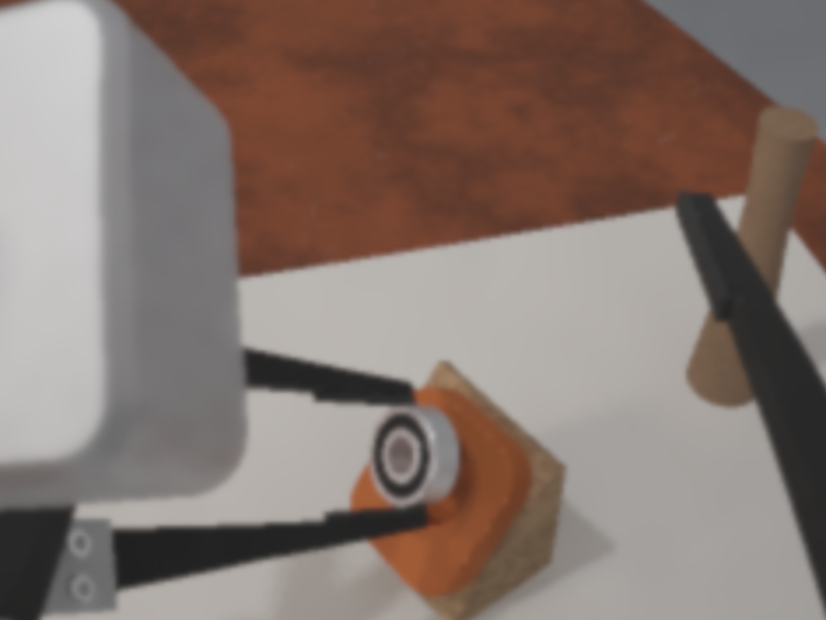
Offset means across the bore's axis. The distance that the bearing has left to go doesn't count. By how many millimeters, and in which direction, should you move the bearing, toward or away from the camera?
5 mm away from the camera
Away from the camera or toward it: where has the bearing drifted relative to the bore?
Toward it
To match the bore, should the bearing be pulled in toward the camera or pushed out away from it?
Pushed out
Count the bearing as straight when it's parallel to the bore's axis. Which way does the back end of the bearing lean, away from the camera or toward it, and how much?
Away from the camera, 9 degrees.
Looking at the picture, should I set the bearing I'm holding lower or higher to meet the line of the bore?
lower
